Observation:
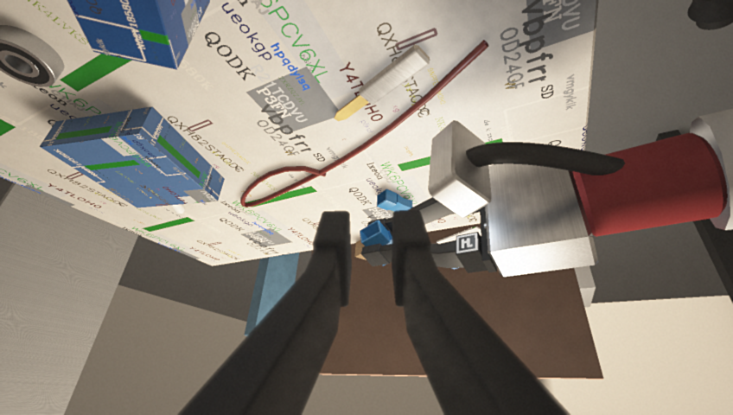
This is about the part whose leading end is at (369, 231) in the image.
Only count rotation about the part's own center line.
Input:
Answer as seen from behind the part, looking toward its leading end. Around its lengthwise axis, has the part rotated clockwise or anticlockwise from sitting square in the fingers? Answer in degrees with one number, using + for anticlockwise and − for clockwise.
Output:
-20

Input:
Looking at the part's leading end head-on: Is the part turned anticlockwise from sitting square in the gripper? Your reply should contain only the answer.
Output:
Yes

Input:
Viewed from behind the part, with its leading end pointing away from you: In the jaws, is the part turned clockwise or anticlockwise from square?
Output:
Clockwise

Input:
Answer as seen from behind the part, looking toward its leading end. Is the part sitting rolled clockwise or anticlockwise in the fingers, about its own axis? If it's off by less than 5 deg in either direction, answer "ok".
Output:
Clockwise
